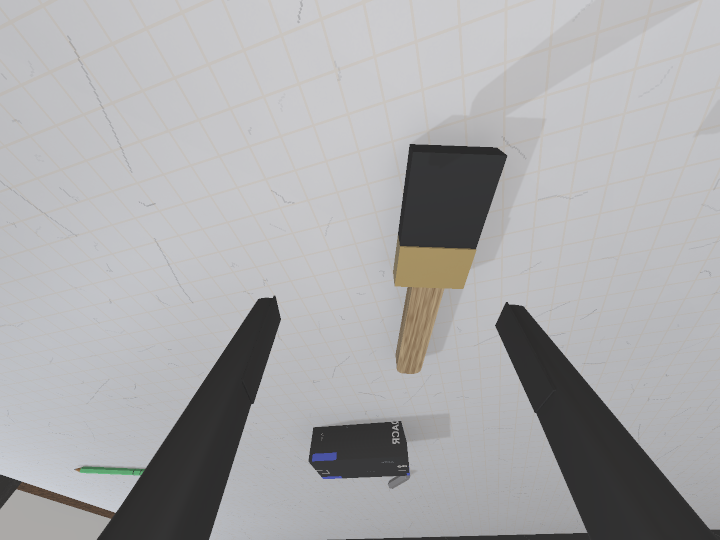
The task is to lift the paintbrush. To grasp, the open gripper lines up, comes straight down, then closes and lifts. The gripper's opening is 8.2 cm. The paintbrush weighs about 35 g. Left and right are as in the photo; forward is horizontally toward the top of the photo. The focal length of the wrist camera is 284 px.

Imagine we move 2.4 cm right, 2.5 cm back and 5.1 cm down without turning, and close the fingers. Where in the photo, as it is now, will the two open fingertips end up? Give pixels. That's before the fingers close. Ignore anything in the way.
(351, 274) and (497, 278)

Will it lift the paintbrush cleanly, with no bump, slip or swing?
Yes.

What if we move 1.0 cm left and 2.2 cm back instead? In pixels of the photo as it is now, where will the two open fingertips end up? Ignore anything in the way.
(264, 344) and (460, 350)

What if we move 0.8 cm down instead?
(283, 292) and (492, 298)
